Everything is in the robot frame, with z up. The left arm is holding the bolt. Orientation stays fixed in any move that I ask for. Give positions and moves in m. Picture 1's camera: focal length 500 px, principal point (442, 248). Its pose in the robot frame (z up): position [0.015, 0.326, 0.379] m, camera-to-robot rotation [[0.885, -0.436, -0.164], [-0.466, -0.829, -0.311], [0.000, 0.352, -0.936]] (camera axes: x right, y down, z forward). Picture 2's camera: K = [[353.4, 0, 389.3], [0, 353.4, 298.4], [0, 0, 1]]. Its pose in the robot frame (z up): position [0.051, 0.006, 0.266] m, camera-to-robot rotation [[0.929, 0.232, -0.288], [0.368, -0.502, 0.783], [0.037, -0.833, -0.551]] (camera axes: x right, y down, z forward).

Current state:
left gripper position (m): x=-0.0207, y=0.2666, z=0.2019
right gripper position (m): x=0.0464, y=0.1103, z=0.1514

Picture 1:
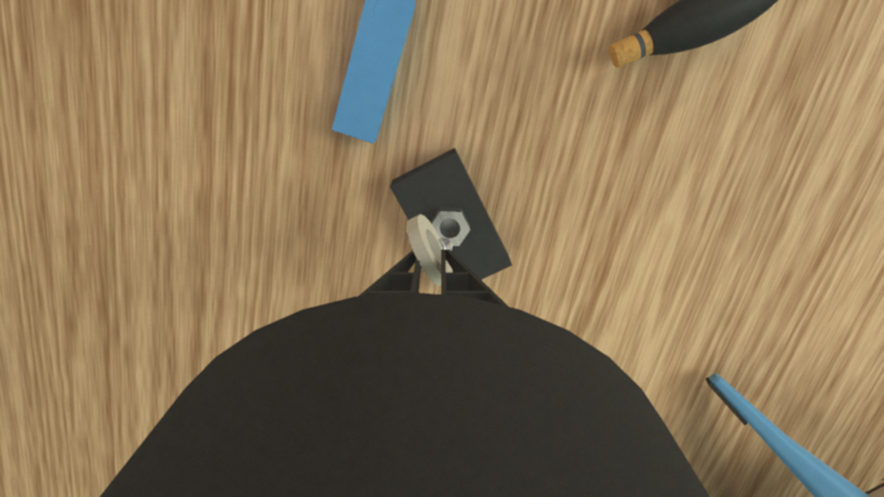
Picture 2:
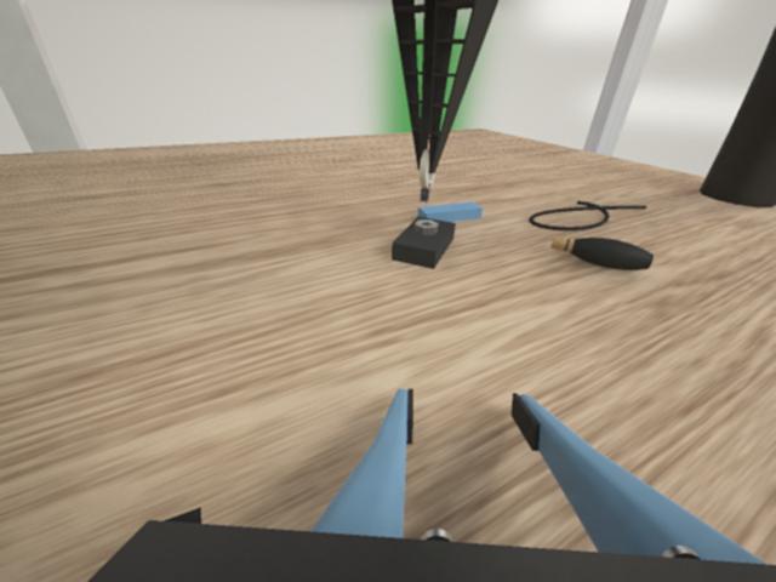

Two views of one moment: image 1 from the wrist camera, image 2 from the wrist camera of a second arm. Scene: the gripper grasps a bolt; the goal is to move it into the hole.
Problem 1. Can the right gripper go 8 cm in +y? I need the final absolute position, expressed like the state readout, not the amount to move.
x=0.0464, y=0.1903, z=0.1514
